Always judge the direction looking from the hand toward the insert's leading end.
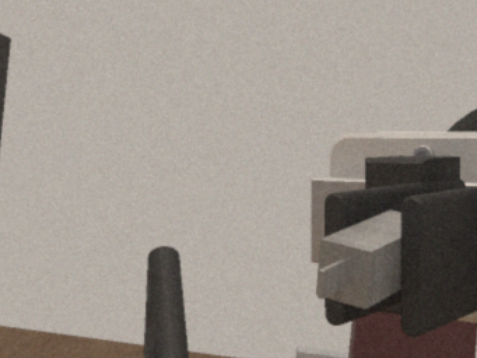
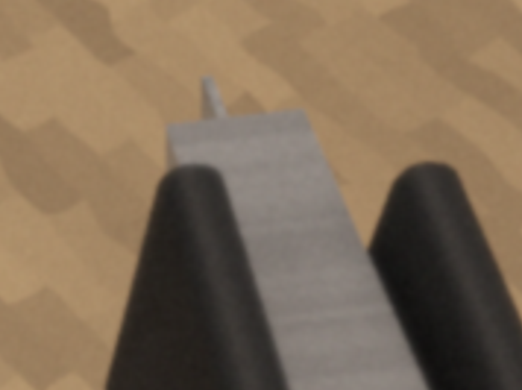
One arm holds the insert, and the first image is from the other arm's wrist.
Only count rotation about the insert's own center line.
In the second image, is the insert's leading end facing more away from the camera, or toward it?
away

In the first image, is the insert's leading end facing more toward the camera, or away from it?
toward

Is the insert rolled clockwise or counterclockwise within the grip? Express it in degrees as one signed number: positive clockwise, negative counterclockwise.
-9
